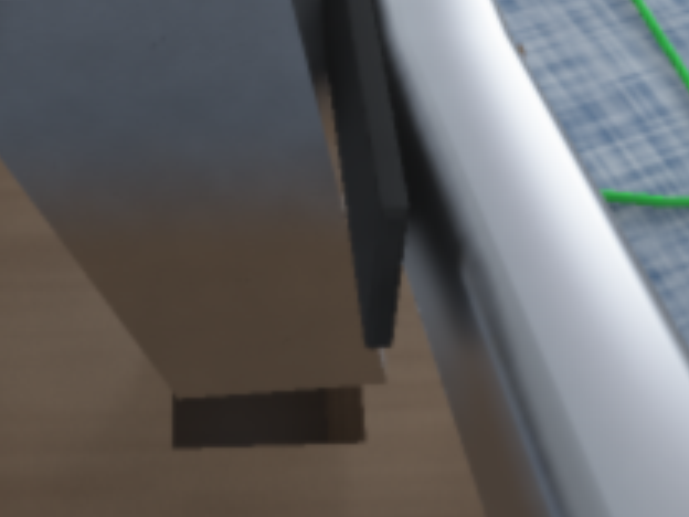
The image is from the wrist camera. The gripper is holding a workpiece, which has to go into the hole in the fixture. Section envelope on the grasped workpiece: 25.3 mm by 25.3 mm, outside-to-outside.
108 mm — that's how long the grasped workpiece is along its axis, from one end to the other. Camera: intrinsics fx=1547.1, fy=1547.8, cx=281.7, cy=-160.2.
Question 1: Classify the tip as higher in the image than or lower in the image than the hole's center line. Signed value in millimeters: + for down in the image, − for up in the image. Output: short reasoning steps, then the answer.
Tip at [278, 288], hole at [265, 346]
Gap along the axis ≈ 29.5 mm
Pushed straight in, it lands at [264, 349]
Its miss has a component of 2.8 px down in the image
Scale that way ≈ 7.23 px/mm
Offset = 2.8 / 7.23 = 0.4 mm
Final answer: +0.4
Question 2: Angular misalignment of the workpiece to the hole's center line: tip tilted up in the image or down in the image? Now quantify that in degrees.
0 degrees
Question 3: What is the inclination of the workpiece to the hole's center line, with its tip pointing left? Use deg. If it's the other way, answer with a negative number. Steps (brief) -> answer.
Tip at [278, 288]
50 mm back along its center line: [217, 138]
If it were straight, that would be at [312, 140]
The difference has a component of 94.4 px left
At about 10.2 px/mm, that's 94.4 / 10.2 = 9.3 mm
Its back end leans asin(9.3 / 50) = 11° that way, so its tip points right
Final answer: -11
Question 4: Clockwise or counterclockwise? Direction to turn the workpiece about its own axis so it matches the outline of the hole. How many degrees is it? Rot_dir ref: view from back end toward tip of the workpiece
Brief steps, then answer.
Across its tip, its midline runs from [186, 295] to [371, 281]
Matched to the hole, that would run from [186, 295] to [371, 281]
So it's rolled about 0°
Final answer: 0 degrees
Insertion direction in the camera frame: [-0.07, 0.53, 0.84]
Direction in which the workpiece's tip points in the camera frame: [0.12, 0.54, 0.84]
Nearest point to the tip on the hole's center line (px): [279, 285]
